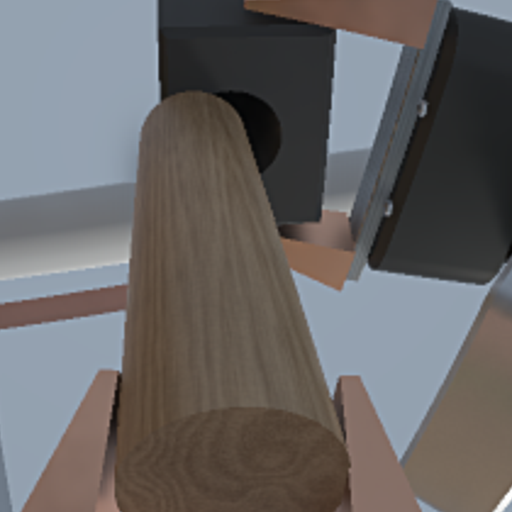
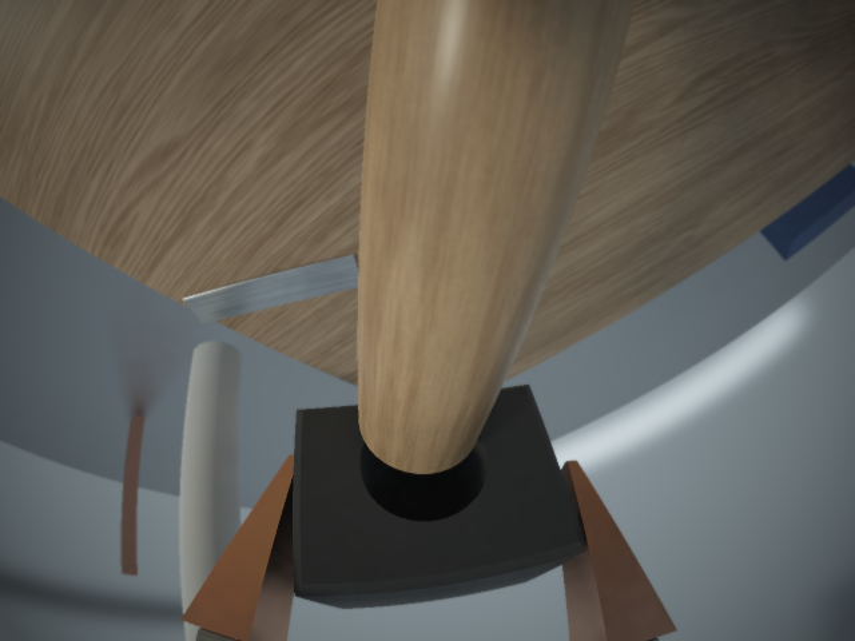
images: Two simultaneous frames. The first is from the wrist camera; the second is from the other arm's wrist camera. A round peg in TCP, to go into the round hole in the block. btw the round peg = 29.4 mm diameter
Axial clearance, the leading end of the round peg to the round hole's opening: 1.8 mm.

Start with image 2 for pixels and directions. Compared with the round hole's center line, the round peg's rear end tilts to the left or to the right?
Right
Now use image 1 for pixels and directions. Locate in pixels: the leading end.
(192, 142)
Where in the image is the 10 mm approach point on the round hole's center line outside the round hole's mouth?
(233, 156)
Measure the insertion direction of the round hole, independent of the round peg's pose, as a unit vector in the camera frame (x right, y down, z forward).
[-0.05, -0.43, 0.90]
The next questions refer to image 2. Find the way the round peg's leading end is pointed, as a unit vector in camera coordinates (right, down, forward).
[-0.13, 0.73, 0.67]
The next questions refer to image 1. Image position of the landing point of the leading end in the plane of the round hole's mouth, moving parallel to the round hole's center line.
(192, 139)
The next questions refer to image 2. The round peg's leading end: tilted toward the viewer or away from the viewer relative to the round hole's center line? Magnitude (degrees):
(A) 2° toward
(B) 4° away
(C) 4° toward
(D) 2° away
A
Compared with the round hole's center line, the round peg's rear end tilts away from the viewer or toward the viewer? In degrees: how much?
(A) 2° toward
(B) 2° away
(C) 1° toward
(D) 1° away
B
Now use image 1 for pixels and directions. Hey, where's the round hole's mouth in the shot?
(229, 139)
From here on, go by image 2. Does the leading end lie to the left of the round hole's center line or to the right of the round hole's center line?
Left
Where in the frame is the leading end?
(419, 418)
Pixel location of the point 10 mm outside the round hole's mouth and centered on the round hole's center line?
(424, 440)
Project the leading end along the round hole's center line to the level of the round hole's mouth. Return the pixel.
(419, 422)
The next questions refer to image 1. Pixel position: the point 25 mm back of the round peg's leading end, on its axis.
(197, 178)
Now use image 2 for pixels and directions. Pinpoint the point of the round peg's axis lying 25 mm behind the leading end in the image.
(434, 349)
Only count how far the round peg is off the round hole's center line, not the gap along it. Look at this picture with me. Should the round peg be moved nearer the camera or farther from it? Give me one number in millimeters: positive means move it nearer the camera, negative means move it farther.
+10.4 mm
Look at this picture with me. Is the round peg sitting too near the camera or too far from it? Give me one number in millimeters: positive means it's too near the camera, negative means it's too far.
-10.4 mm
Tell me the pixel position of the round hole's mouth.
(423, 460)
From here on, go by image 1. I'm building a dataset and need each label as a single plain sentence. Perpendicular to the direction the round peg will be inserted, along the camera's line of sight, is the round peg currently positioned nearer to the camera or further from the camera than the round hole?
It is positioned nearer to the camera.
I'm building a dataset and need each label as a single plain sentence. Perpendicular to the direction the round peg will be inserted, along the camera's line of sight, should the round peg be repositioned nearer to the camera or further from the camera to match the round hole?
It should be repositioned further from the camera.
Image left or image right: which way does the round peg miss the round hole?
Image left
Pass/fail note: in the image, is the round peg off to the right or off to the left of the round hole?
Off to the left
